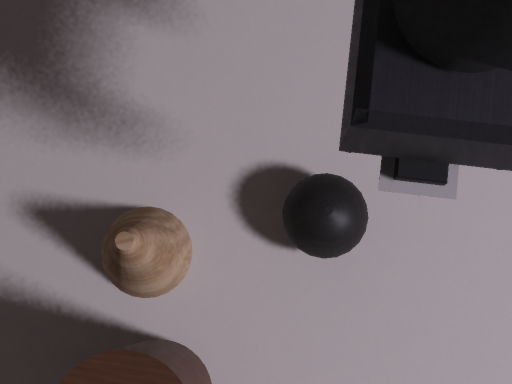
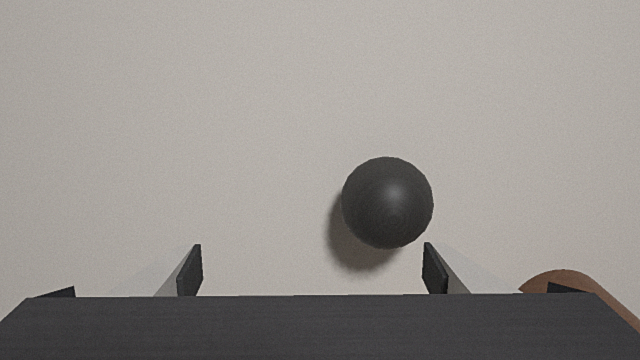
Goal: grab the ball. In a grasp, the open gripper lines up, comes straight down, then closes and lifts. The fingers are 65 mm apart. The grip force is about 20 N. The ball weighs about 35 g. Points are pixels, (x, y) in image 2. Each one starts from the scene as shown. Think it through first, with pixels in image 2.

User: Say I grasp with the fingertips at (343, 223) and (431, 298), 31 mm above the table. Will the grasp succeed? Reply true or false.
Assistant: Way in: a finger hits the ball at (351, 220).
Answer: false

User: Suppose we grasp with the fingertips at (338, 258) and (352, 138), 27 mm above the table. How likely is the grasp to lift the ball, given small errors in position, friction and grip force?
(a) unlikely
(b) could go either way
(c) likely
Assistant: Way in: clear.
The fingers overlap it by 14 mm from their tips.
They meet a corner or a slope.
That's too steep for friction to hold.
Answer: a

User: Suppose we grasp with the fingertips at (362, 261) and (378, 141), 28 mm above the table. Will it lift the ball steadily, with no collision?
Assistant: Way in: clear.
The fingers overlap it by 19 mm from their tips.
Width at the pads: 45 mm
Once gripped, the pads press on it about 15° from head-on.
Weight: about 35 g
Center of mass: (386, 202), 9 mm horizontally from the middle of where it's gripped
The pads can hold that.
Answer: Yes

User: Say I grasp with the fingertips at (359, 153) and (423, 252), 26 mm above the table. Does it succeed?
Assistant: Way in: clear.
The fingers overlap it by 22 mm from their tips.
Width at the pads: 47 mm
Once gripped, the pads press on it about 10° from head-on.
Weight: about 35 g
Center of mass: (386, 202), 2 mm horizontally from the middle of where it's gripped
The pads can hold that.
Answer: Yes

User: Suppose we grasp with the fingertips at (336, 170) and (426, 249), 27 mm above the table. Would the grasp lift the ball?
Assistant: Way in: clear.
The fingers overlap it by 21 mm from their tips.
Width at the pads: 46 mm
Once gripped, the pads press on it about 10° from head-on.
Weight: about 35 g
Center of mass: (386, 202), 4 mm horizontally from the middle of where it's gripped
The pads can hold that.
Answer: Yes.

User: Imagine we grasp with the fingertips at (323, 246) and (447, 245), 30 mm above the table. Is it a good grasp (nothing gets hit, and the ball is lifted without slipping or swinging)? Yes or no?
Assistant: Way in: clear.
The fingers overlap it by 12 mm from their tips.
They meet a corner or a slope.
That's too steep for friction to hold.
Answer: No

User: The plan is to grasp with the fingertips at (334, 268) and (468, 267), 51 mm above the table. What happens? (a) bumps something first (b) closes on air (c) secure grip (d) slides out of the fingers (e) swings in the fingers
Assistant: Way in: clear.
Between the pads: nothing. They close 11 mm short of it.
Answer: b

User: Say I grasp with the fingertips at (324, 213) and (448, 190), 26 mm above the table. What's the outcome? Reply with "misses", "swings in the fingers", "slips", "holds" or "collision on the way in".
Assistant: Way in: clear.
The fingers overlap it by 22 mm from their tips.
Width at the pads: 47 mm
Once gripped, the pads press on it about 10° from head-on.
Weight: about 35 g
Center of mass: (386, 202), 2 mm horizontally from the middle of where it's gripped
The pads can hold that.
Answer: holds
